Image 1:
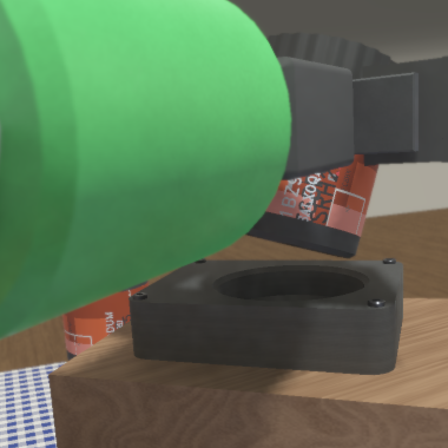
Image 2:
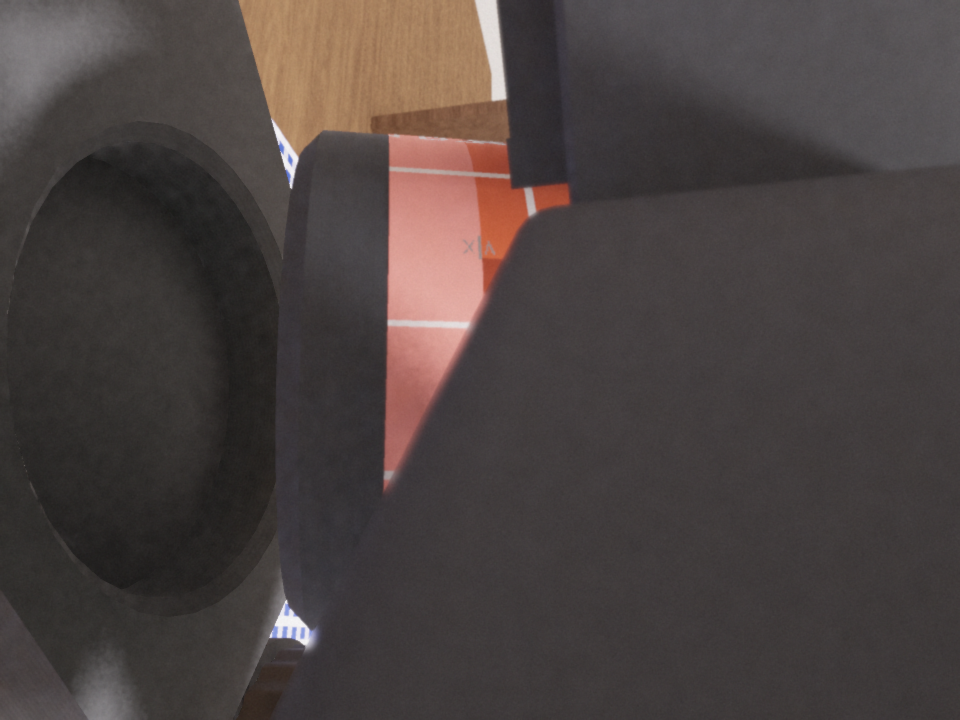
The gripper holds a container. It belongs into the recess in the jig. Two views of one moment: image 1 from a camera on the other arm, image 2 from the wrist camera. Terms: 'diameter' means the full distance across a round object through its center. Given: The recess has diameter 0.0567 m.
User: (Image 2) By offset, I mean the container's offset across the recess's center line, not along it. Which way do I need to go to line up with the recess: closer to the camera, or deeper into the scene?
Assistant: Deeper into the scene.
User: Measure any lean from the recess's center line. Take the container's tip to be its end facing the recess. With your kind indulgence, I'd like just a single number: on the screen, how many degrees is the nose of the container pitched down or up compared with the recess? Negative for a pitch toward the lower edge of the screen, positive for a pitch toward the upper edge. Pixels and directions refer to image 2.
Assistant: +5°
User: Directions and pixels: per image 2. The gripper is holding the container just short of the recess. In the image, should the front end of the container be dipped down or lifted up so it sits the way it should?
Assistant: down
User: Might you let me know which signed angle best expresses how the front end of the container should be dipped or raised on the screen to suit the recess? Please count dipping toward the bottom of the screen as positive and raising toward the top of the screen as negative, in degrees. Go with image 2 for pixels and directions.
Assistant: +5°
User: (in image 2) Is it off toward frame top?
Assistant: No
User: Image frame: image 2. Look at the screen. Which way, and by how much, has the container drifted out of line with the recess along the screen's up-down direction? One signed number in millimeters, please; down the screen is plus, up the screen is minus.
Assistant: +2 mm
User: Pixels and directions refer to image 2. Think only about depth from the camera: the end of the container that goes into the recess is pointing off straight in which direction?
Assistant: Toward the camera
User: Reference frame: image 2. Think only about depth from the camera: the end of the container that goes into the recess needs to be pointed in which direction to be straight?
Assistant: Away from the camera
